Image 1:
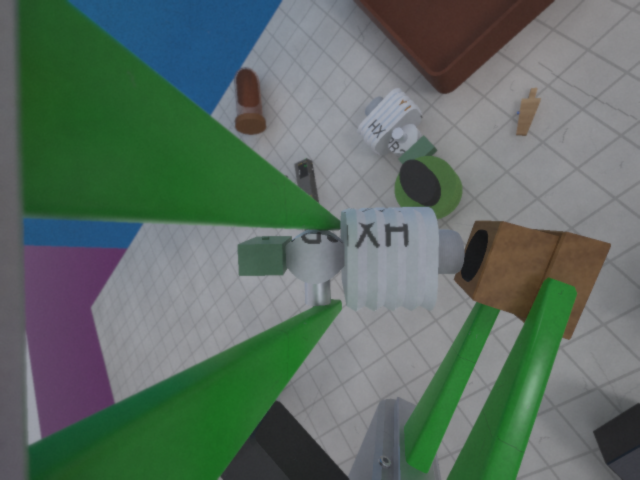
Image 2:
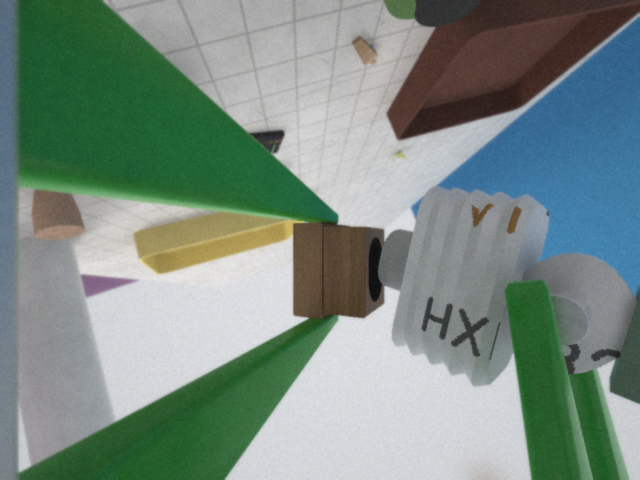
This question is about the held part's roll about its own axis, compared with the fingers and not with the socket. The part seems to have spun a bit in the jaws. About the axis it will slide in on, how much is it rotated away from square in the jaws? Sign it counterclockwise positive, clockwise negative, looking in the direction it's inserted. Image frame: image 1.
-6°

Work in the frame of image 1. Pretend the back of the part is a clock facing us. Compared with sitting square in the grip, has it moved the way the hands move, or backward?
It has moved the way the hands move, 6°.

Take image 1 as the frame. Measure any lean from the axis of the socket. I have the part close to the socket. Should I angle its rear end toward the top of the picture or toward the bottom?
Top

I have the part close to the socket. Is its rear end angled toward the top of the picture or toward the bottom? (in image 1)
Bottom

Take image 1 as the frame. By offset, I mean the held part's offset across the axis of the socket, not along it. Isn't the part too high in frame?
No

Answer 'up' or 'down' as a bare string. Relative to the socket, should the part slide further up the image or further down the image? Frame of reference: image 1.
up

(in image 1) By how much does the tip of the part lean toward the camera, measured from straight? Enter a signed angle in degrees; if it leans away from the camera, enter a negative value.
-12°

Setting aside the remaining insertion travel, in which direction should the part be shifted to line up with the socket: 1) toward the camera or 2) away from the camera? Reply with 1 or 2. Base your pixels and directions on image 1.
1

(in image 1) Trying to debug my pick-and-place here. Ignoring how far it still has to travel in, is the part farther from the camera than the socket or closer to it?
Farther

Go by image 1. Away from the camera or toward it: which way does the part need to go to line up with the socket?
toward
